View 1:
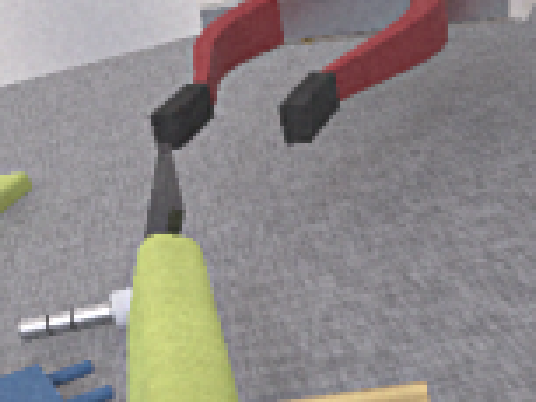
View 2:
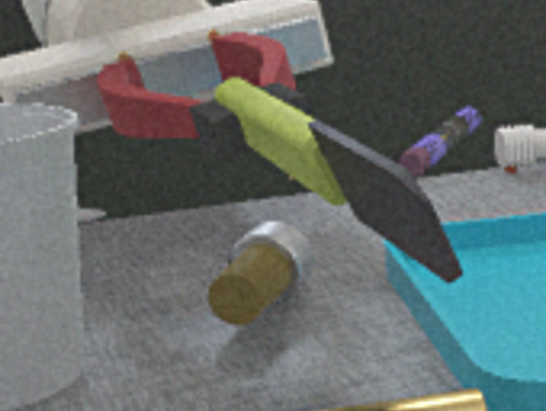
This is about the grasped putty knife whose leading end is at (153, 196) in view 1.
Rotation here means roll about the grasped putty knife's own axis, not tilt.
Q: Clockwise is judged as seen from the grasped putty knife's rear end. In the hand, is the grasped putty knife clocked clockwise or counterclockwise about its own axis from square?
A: Clockwise
